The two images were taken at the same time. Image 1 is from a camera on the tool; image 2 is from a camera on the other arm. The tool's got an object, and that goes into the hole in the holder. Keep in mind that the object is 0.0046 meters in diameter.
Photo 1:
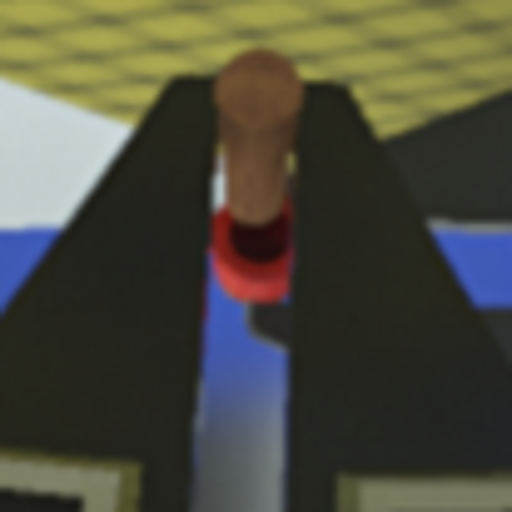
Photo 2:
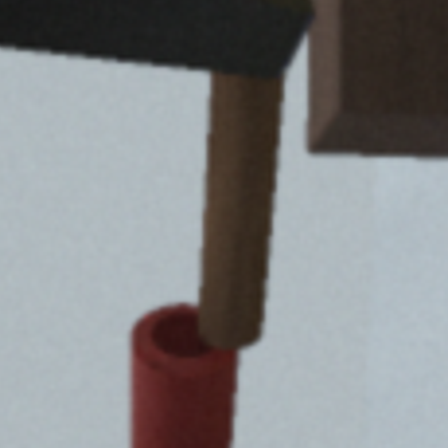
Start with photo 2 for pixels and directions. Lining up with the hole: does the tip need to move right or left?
Left
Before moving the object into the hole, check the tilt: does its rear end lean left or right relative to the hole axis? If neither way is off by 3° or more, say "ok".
ok
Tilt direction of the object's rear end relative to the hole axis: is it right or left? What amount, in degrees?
0°
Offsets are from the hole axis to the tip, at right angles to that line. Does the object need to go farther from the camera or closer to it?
Closer to the camera, by 0.7 mm.
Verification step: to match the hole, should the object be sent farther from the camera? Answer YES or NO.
NO
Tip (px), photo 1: [254, 195]
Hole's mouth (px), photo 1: [260, 234]
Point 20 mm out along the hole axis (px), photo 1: [264, 194]
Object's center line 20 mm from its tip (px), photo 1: [256, 147]
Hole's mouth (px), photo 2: [185, 334]
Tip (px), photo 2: [230, 328]
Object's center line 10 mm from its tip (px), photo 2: [238, 210]
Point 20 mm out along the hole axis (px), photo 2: [196, 78]
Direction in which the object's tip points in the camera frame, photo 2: [-0.06, 0.91, 0.41]
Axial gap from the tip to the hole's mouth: 0.2 mm
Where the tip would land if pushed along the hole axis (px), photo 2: [230, 330]
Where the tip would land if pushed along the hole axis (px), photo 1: [254, 195]
